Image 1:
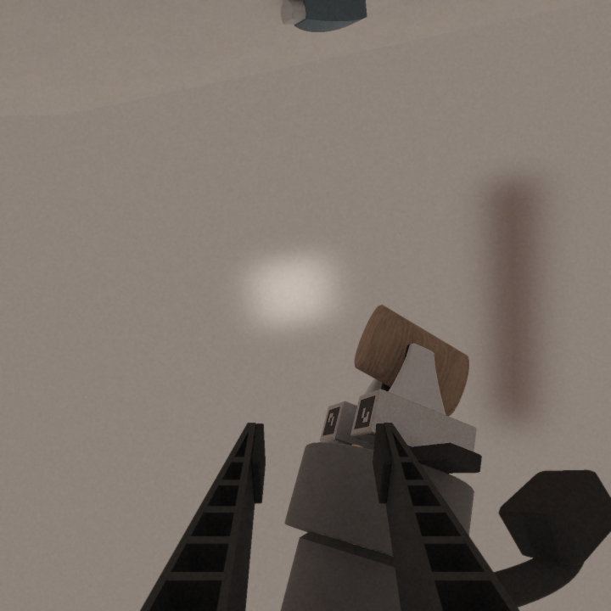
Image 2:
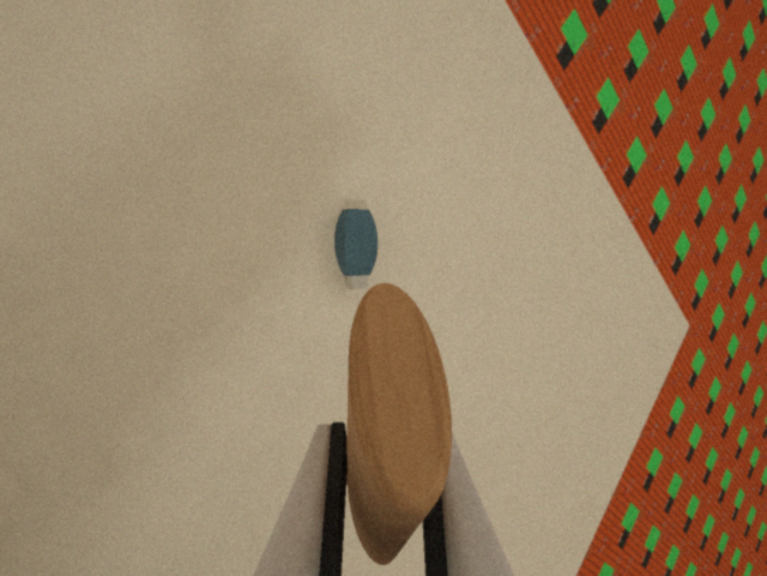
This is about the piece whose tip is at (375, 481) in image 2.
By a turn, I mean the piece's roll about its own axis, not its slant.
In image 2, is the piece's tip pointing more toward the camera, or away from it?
Away

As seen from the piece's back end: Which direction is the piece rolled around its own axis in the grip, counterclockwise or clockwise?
Counterclockwise

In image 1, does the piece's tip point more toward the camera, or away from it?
Toward
